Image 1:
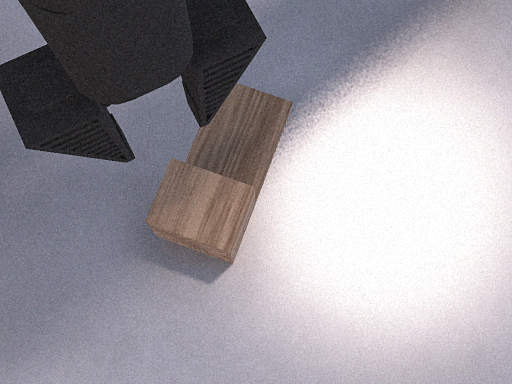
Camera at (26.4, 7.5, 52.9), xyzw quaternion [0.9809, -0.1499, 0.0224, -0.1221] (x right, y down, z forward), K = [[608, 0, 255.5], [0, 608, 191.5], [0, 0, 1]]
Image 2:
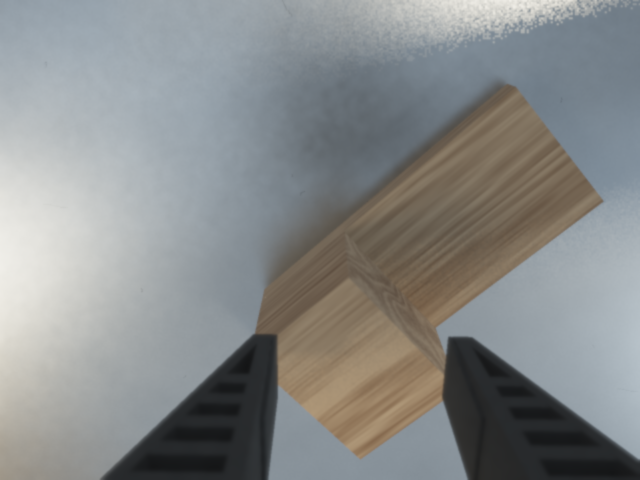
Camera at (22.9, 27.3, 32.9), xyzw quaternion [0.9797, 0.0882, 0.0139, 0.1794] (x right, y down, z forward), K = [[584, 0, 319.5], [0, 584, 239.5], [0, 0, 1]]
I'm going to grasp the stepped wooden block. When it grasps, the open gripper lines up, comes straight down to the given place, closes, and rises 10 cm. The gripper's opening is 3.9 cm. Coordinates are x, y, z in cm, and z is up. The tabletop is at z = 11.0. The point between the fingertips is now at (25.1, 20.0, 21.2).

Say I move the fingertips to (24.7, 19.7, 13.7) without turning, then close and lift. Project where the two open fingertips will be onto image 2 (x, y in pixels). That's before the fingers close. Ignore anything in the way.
(280, 254) and (390, 256)

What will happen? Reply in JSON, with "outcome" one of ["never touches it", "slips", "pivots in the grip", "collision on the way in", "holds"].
{"outcome": "slips"}
